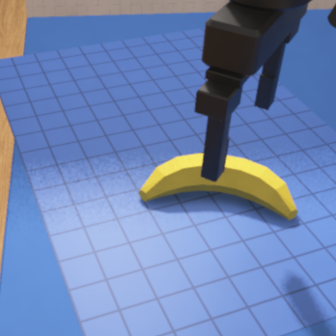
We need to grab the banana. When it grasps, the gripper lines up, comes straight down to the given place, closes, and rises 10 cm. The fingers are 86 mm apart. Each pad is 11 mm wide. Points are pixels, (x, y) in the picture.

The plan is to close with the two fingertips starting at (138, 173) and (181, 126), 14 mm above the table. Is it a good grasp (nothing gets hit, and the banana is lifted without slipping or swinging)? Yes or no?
No
